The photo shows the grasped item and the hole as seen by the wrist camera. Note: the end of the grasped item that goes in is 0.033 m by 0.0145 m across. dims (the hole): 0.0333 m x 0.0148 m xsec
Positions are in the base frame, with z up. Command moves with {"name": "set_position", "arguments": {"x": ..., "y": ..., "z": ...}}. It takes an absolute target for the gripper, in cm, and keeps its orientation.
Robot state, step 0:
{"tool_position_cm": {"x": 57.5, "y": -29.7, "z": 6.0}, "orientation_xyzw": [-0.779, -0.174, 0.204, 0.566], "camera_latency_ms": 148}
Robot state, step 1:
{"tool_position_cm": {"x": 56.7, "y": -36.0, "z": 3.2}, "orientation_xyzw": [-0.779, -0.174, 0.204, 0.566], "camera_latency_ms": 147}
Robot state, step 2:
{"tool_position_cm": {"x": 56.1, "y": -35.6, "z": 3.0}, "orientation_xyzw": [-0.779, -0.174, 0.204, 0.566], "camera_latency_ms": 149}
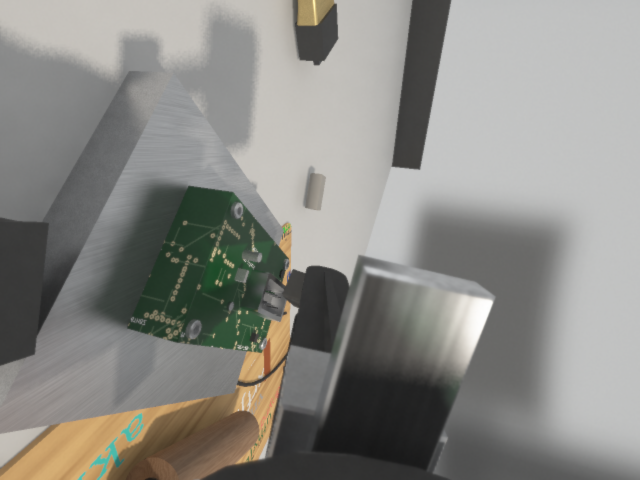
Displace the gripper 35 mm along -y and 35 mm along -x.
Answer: {"name": "set_position", "arguments": {"x": 52.6, "y": -39.1, "z": 3.0}}
